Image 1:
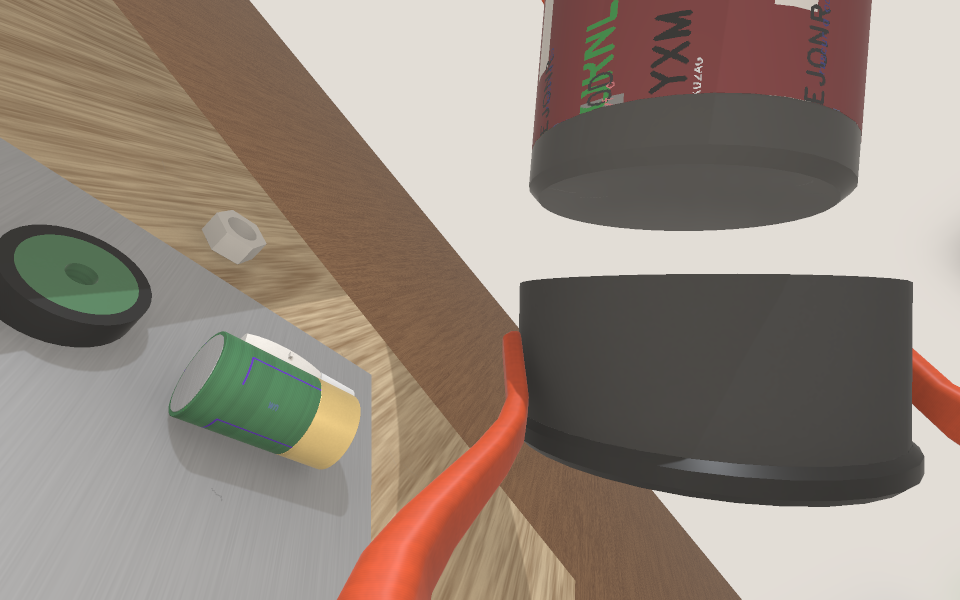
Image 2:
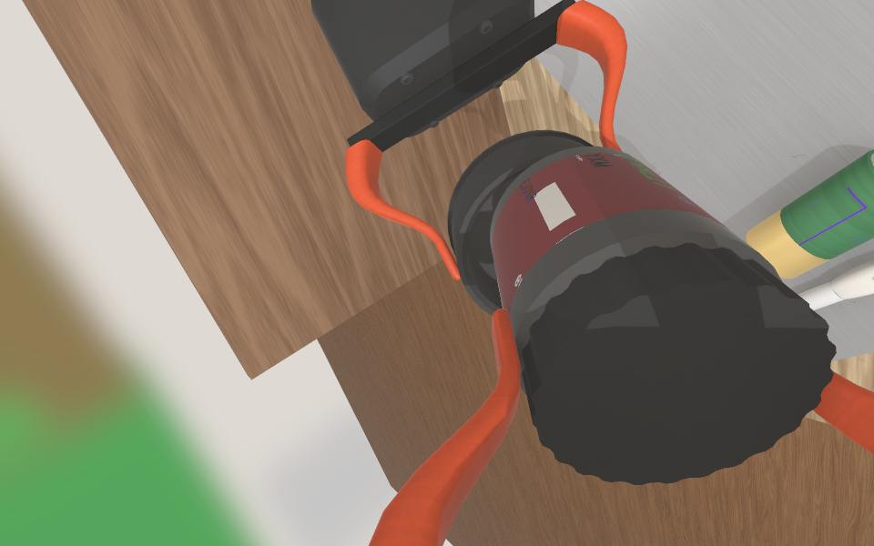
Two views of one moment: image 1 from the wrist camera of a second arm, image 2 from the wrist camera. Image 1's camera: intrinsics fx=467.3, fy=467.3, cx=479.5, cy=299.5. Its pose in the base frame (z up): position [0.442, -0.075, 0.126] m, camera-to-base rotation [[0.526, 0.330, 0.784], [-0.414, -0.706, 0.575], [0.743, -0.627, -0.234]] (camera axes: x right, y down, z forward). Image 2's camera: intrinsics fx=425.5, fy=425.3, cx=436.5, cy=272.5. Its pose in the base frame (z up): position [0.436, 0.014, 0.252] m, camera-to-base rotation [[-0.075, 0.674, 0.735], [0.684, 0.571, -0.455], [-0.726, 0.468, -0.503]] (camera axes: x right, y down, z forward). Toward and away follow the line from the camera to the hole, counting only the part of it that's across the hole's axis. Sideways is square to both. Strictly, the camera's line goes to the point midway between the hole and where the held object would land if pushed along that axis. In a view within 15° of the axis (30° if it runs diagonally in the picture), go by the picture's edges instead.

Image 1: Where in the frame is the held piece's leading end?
(672, 206)
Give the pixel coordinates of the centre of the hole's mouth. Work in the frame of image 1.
(686, 285)
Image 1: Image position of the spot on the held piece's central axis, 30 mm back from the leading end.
(685, 50)
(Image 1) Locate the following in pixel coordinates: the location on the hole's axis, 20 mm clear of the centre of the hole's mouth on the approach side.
(687, 193)
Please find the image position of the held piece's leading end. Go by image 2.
(574, 229)
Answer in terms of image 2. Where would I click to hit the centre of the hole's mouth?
(552, 250)
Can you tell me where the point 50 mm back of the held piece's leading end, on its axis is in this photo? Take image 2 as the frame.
(631, 326)
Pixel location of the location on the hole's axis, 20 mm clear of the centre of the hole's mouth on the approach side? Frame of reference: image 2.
(569, 277)
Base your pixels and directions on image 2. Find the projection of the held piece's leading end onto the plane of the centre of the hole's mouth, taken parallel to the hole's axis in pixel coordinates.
(561, 212)
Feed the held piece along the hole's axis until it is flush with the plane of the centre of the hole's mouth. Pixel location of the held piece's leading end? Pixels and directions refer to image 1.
(671, 282)
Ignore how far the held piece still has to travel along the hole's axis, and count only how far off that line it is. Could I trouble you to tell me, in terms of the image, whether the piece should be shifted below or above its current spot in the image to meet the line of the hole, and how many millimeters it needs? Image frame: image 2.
Below, 15 mm
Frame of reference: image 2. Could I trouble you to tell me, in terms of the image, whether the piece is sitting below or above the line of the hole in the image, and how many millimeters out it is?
Above, 15 mm
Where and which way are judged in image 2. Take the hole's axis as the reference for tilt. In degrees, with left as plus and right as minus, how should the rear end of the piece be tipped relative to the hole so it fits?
-3.3°
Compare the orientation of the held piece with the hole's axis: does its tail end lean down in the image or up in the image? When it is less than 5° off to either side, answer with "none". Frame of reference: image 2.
none
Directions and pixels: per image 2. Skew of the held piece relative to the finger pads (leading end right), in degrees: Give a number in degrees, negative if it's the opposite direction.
1.1
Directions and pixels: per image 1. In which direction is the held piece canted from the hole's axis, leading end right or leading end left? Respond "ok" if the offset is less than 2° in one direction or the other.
left
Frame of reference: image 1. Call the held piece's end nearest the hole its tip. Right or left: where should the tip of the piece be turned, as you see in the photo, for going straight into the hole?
right
